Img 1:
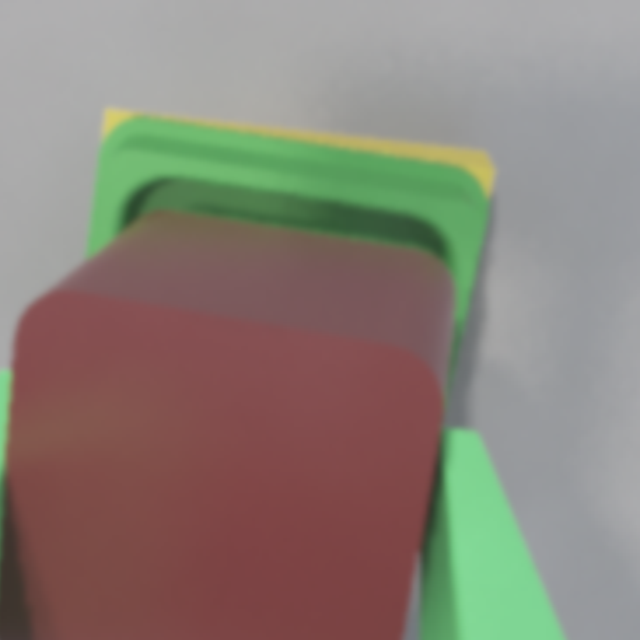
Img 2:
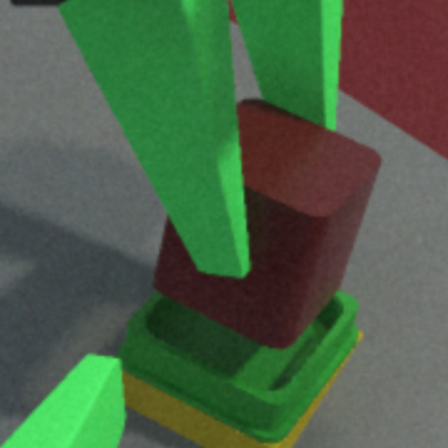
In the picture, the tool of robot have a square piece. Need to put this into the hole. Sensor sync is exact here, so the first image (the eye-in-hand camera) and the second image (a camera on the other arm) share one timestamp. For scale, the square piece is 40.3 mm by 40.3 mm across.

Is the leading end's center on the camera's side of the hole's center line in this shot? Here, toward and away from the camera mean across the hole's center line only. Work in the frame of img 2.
Yes
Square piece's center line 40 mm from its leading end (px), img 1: (204, 518)
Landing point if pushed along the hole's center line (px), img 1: (272, 357)
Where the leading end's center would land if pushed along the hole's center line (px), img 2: (243, 315)
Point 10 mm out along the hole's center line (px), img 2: (249, 287)
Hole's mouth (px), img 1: (265, 355)
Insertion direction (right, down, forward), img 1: [0.08, -0.30, 0.95]
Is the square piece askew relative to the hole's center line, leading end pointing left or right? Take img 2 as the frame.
Left
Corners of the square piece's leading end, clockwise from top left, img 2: (144, 285), (218, 218), (346, 280), (283, 355)
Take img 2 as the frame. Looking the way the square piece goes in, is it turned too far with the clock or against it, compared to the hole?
Against it
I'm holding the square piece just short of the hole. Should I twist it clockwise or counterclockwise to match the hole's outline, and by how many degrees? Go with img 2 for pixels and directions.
Clockwise, 2 degrees.
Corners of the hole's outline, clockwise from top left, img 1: (126, 172), (460, 225), (396, 527), (86, 476)
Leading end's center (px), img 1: (269, 390)
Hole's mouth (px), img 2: (245, 314)
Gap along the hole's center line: 12 mm
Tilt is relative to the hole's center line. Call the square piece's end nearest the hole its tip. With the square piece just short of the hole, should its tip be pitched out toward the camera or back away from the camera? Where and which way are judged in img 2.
Back away from the camera
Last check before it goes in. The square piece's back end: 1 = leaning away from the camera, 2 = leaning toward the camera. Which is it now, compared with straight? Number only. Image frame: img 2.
1
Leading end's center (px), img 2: (249, 282)
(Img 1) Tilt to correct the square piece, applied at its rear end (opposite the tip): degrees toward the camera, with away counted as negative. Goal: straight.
-2°
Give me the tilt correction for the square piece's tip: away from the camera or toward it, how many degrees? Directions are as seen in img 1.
Toward the camera, 2°
